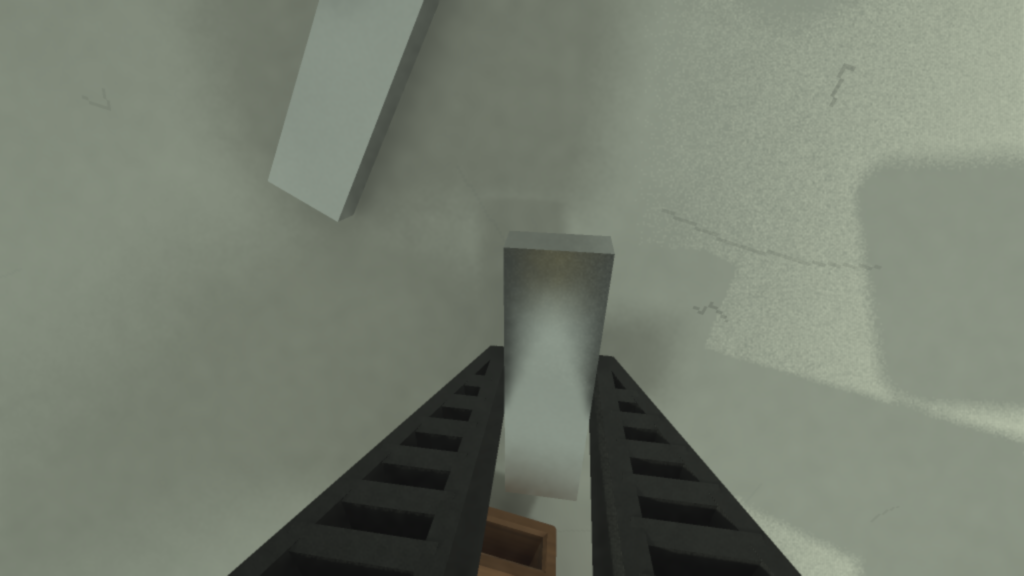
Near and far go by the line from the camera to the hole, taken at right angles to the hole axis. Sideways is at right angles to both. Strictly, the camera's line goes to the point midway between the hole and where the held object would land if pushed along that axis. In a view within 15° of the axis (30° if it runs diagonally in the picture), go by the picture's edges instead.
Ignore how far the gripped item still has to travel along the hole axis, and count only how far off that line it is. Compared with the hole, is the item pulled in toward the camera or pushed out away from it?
Pushed out

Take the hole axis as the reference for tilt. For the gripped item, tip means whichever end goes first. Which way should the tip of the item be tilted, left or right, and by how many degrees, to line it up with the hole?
Left, 11 degrees

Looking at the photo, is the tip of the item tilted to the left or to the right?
To the right.

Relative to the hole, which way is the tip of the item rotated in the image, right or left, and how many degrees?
Right, 11 degrees

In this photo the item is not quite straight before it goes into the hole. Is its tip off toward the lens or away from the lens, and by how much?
Away from the lens, 11°

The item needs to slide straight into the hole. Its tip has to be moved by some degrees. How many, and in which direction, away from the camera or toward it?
11 degrees, toward the camera.

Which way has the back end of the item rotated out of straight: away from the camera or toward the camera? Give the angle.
Toward the camera, 11°

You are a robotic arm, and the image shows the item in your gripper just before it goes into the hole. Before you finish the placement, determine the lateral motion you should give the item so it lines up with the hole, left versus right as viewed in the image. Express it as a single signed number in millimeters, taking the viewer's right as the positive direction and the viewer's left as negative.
-1.2 mm

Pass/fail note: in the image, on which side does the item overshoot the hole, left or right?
Right

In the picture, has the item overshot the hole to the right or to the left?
It has overshot to the right.
